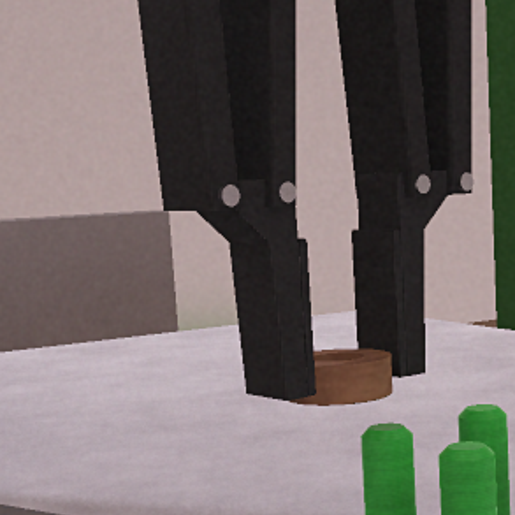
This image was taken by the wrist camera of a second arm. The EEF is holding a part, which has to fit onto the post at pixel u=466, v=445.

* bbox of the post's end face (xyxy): [447, 441, 485, 450]
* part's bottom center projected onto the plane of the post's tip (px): (340, 424)
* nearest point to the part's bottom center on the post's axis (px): (465, 413)

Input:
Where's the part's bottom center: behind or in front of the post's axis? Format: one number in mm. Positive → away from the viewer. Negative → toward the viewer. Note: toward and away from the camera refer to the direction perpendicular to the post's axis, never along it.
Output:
+29.8

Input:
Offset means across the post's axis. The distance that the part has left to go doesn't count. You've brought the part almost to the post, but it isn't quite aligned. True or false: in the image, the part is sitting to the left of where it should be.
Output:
True

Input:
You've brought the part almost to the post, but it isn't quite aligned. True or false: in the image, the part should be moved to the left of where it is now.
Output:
False
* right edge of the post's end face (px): (485, 444)
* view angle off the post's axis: 77 degrees
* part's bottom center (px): (338, 395)
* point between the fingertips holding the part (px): (338, 383)
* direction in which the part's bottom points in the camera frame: [0.04, 0.99, 0.17]
